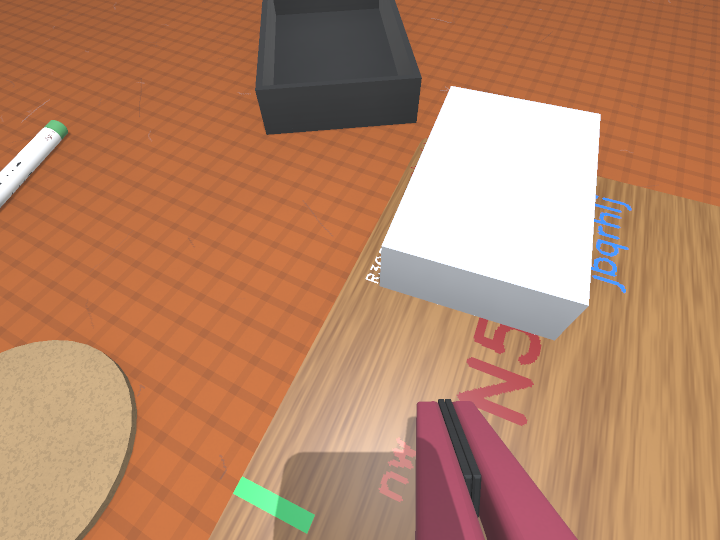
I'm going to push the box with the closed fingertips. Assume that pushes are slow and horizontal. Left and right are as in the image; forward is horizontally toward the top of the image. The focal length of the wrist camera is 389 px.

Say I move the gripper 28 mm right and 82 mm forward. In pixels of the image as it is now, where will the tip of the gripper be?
[485, 220]

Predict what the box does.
It slides along with almost no turn.
